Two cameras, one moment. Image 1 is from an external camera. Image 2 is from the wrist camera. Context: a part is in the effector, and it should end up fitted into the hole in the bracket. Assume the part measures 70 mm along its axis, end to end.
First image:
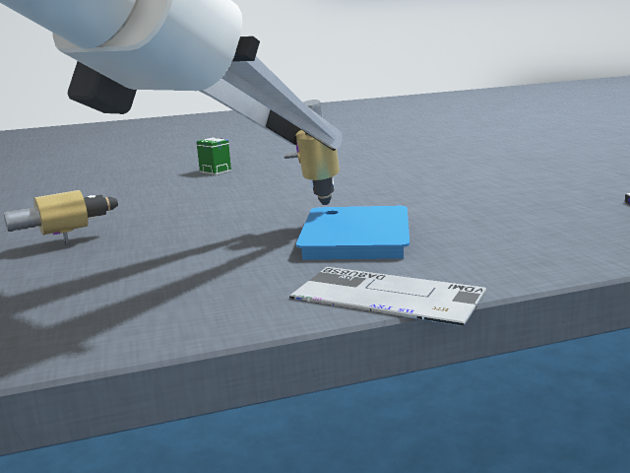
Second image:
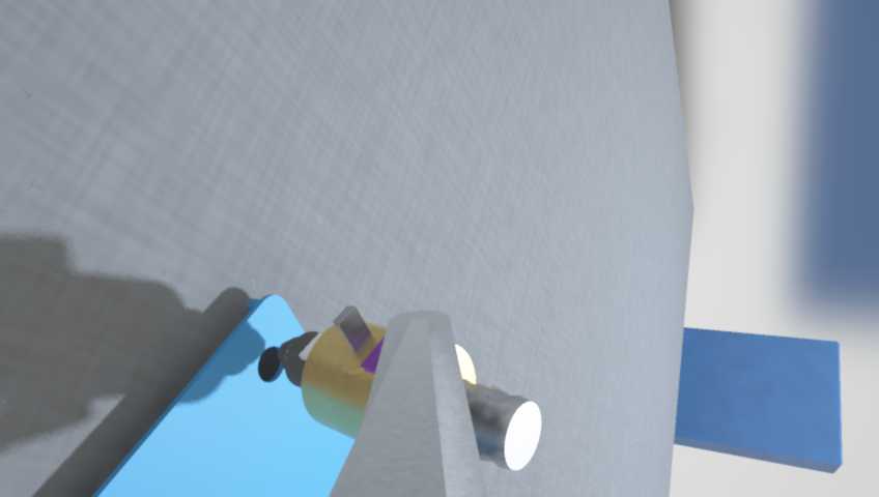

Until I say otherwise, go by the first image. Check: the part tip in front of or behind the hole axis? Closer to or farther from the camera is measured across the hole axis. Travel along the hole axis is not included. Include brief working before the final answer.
The first image: tip at [325, 203], hole at [331, 212]
The second image: tip at [286, 351], hole at [271, 364]
Let g be the gap along the axis, d the offset away from the first image's camera, and s the offset to the right in the first image
s ≈ -3.6 mm
In the first image it looks 6.4 mm out along the axis: 0.96 g + 0.28 d = 6.4
In the second image it looks -3.8 mm across the axis (down is positive): -0.89 d + 0.45 s = -3.8
Solving: g = 6.0 mm, d = 2.4 mm
Final answer: behind

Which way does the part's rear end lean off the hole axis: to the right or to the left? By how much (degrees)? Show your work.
Tip at [325, 203]
50 mm back along its center line: [315, 133]
If it were straight, that would be at [321, 129]
The difference has a component of 6.9 px to the left
At about 1.54 px/mm, that's 6.9 / 1.54 = 4.5 mm
Its rear end leans asin(4.5 / 50) = 5° that way, so its tip points to the right
Final answer: 5 deg left

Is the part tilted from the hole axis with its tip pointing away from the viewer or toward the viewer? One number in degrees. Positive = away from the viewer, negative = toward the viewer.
+10

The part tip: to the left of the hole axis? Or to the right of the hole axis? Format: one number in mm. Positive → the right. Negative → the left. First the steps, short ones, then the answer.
Tip at [325, 203], hole at [331, 212]
Gap along the axis ≈ 5.9 mm
Pushed straight in, it lands at [326, 211]
Its miss has a component of 5.3 px to the left
Scale that way ≈ 1.47 px/mm
Offset = 5.3 / 1.47 = 3.6 mm
Final answer: -3.6

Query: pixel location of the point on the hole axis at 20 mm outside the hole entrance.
[330, 183]

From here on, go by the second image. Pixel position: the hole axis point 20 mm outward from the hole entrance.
[331, 375]

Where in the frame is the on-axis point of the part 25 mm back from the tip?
[351, 374]

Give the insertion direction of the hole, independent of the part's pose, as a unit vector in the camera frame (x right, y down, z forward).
[-0.88, -0.03, 0.48]

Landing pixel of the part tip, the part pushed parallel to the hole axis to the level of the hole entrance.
[269, 348]

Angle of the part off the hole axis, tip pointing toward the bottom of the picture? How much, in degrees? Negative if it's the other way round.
-7

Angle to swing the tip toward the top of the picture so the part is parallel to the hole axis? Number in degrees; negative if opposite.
-7
